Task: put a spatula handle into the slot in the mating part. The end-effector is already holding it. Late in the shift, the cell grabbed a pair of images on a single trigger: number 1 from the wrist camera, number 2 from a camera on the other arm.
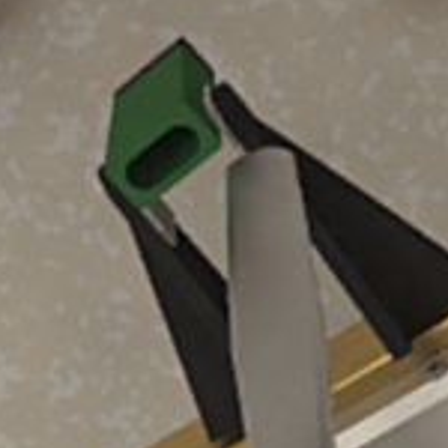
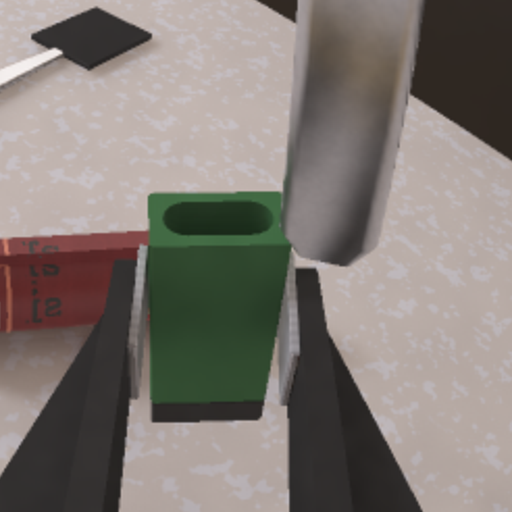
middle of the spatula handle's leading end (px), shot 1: (256, 158)
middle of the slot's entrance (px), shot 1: (162, 158)
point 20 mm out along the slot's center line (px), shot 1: (161, 206)
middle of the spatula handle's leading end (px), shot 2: (325, 255)
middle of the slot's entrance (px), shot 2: (218, 217)
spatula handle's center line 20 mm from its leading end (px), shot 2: (344, 127)
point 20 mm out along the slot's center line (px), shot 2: (226, 92)
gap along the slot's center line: 2.3 mm
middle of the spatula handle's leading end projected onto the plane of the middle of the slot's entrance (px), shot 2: (322, 268)
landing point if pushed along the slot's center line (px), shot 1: (255, 153)

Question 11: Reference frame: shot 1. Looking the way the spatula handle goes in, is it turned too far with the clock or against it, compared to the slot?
With it

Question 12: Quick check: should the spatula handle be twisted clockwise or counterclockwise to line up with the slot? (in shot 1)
counterclockwise

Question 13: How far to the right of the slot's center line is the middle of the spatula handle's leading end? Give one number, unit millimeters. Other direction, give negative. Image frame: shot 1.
15.9

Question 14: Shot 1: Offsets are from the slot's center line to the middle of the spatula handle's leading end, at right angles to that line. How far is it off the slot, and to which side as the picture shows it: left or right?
15.9 mm to the right

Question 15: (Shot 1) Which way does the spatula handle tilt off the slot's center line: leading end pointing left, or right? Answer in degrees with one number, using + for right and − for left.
1

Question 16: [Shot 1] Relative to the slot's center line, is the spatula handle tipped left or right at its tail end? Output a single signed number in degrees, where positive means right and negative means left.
-1

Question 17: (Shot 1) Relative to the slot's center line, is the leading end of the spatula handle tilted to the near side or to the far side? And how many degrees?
2 degrees to the near side

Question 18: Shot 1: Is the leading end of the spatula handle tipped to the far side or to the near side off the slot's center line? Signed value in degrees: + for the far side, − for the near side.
-2
